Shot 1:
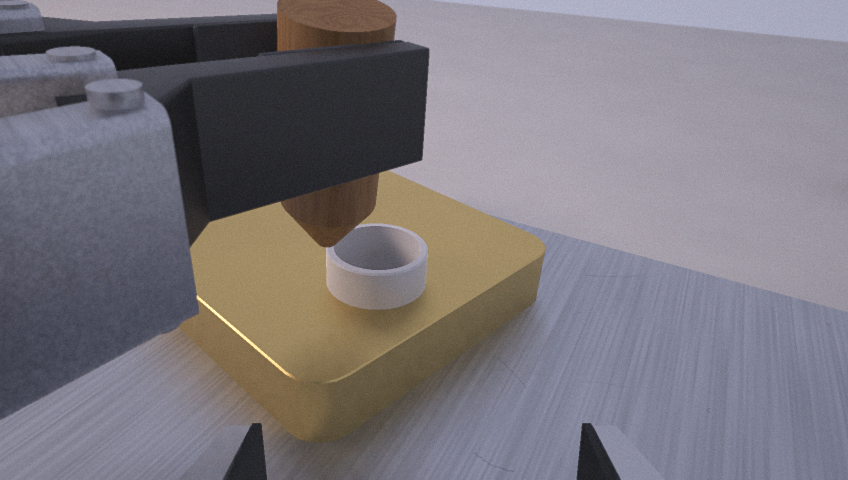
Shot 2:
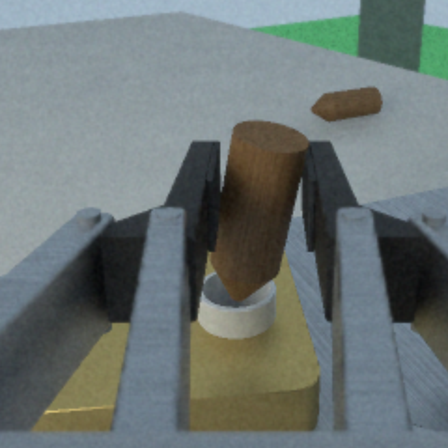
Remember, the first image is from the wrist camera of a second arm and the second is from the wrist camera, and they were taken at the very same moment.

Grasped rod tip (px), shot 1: (326, 241)
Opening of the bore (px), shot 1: (377, 246)
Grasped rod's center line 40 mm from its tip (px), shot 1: (335, 65)
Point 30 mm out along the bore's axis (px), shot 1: (380, 125)
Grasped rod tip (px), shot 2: (237, 296)
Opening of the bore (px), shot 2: (236, 287)
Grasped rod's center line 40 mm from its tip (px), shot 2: (264, 170)
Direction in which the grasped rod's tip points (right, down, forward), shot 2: [-0.18, 0.90, 0.39]
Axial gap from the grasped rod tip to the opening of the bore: 6.7 mm
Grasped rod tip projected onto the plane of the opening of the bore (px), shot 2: (238, 316)
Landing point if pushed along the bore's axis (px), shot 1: (327, 267)
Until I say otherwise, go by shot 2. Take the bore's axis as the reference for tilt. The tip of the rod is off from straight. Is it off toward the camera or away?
away
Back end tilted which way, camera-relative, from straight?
Toward the camera.
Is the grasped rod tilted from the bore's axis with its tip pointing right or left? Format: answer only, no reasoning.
Left
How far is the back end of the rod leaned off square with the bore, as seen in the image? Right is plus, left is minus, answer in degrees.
10°
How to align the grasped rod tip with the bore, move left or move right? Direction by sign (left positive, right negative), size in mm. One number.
0.4
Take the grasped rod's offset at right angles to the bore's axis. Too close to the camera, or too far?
Too close.
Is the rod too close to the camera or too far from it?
Too close
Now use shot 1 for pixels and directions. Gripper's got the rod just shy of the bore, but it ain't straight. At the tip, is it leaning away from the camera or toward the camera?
Away
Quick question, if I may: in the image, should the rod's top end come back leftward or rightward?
It should come back 4° leftward.
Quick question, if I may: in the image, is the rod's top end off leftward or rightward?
It is off 4° rightward.
